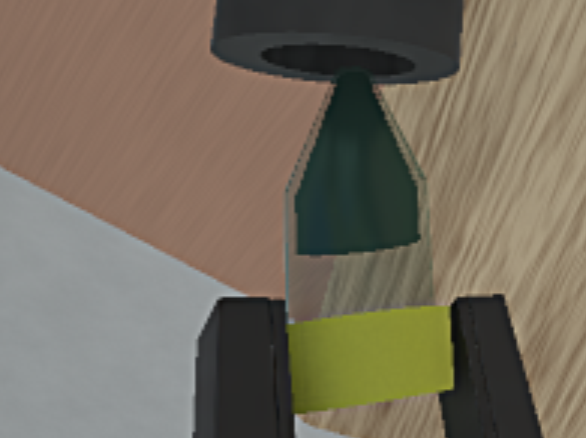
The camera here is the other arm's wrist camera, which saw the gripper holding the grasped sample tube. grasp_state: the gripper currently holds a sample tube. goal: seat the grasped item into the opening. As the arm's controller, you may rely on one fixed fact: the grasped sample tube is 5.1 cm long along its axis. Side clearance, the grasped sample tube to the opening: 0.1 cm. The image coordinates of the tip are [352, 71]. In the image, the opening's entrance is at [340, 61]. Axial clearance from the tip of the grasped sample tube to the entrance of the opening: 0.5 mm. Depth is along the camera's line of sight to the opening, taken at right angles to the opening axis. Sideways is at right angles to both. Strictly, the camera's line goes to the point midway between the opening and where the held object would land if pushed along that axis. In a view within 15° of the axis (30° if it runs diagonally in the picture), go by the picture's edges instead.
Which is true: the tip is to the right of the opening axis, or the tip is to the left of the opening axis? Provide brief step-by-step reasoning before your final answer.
Tip at [352, 71], opening at [340, 61]
Gap along the axis ≈ 0.5 mm
Pushed straight in, it lands at [353, 68]
Its miss has a component of 13.7 px to the right
Scale that way ≈ 6.58 px/mm
Offset = 13.7 / 6.58 = 2.1 mm
Answer: Right
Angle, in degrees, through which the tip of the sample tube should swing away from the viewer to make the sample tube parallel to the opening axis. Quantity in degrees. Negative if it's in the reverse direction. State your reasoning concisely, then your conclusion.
If it were straight, the sample tube would be seen about 78° from end-on
It's seen about 73° from end-on
Its rear end leans 78 - 73 = 5° toward the viewer, so its tip points away from the viewer
Answer: -5
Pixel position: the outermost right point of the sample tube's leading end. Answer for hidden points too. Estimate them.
[370, 70]
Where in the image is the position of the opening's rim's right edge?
[415, 67]
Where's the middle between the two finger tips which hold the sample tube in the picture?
[361, 316]
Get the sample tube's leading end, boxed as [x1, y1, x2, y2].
[335, 66, 370, 75]
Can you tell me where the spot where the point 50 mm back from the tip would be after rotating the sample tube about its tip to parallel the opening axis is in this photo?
[322, 394]
